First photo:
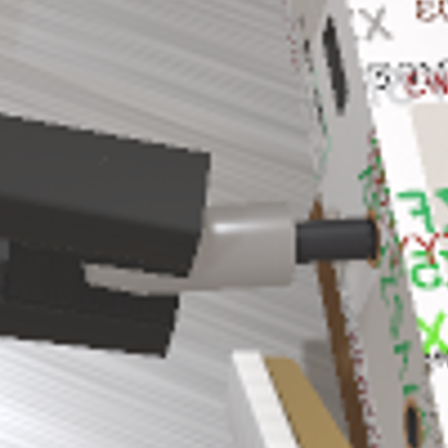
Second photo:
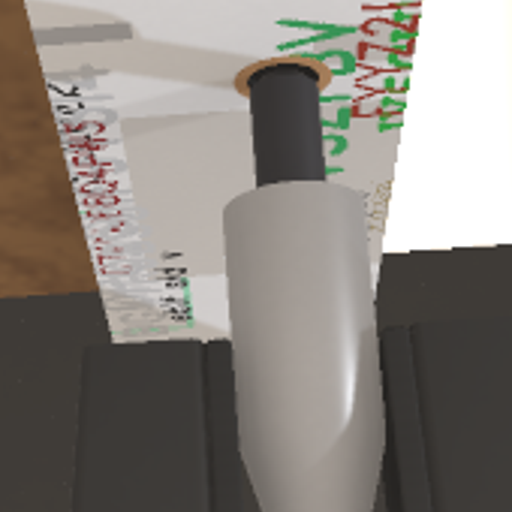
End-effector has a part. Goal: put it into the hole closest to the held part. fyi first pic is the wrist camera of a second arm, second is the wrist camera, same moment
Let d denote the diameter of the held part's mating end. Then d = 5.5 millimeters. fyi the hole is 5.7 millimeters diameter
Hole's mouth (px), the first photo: [372, 238]
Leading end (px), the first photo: [371, 238]
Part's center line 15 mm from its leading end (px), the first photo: [254, 245]
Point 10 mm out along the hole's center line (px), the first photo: [294, 242]
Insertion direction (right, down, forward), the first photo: [1.00, -0.06, -0.01]
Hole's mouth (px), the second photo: [283, 79]
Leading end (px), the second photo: [283, 81]
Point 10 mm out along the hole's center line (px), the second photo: [292, 196]
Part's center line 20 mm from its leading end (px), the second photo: [302, 319]
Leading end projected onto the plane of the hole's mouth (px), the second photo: [282, 79]
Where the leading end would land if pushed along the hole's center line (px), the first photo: [372, 238]

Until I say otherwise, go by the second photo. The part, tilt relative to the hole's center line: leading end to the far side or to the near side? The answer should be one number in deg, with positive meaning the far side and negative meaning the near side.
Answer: 0

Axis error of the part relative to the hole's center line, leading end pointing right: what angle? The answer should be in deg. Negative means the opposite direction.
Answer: 0
